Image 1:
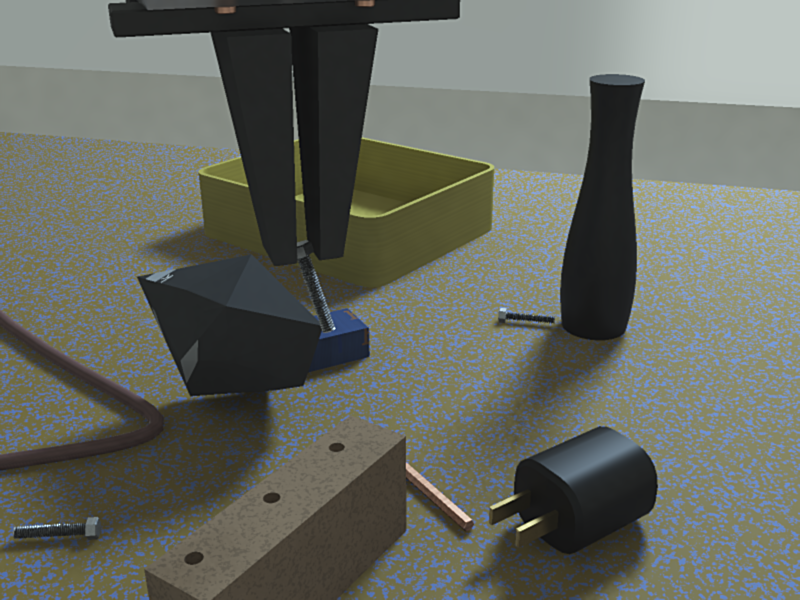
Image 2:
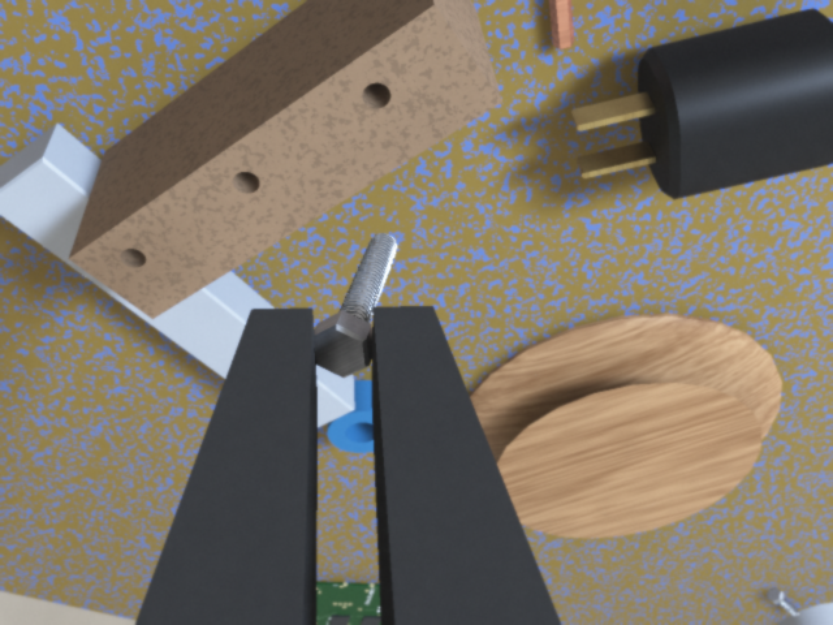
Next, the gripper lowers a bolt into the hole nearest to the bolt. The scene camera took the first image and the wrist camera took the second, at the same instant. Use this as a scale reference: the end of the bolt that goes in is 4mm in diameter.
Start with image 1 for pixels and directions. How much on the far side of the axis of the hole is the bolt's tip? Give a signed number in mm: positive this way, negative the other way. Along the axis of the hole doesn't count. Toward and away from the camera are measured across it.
0.2
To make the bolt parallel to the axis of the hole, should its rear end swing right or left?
Right
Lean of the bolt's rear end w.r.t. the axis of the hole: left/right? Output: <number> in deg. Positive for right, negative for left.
-16
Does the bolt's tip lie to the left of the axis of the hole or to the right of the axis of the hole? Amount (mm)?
0.8 mm left
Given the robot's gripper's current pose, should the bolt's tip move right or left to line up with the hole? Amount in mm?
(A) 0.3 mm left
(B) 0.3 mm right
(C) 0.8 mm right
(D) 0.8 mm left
C
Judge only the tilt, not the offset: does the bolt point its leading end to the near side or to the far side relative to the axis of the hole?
Near side
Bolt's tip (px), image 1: (329, 330)
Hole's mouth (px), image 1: (336, 447)
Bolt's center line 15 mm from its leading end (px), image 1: (312, 282)
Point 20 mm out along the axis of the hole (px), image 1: (334, 391)
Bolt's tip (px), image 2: (383, 245)
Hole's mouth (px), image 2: (376, 95)
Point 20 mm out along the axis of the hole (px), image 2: (381, 163)
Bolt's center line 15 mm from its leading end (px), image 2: (361, 300)
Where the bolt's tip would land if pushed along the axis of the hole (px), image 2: (372, 93)
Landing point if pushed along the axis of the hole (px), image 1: (334, 447)
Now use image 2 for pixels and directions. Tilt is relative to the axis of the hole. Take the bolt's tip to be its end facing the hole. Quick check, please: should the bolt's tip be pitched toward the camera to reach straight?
Yes
